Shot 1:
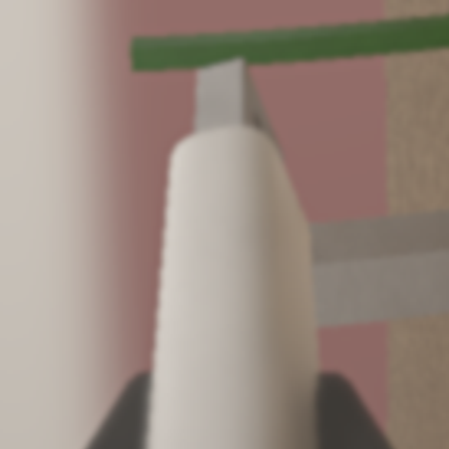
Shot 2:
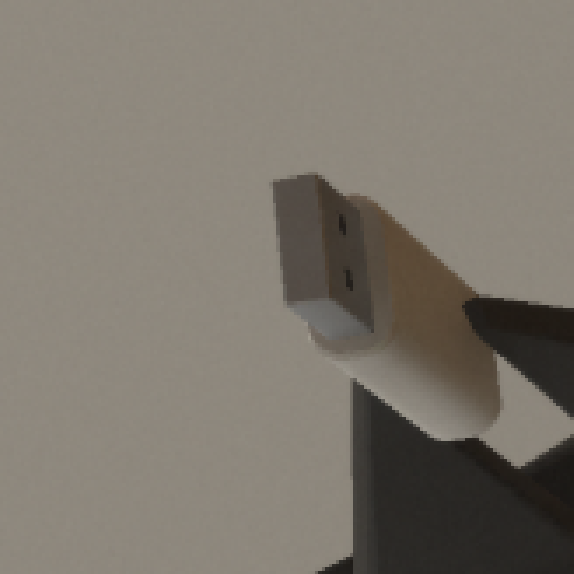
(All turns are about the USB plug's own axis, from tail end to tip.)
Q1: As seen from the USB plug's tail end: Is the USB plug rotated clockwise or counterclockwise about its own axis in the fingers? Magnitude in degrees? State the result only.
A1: counterclockwise, 18 degrees
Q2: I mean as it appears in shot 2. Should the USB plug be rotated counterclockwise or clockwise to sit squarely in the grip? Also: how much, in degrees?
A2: counterclockwise, 18 degrees
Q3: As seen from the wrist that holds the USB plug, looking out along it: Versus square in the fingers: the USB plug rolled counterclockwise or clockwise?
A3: counterclockwise
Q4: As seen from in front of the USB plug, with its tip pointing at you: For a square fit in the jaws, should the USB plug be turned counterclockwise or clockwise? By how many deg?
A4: counterclockwise, 18 degrees
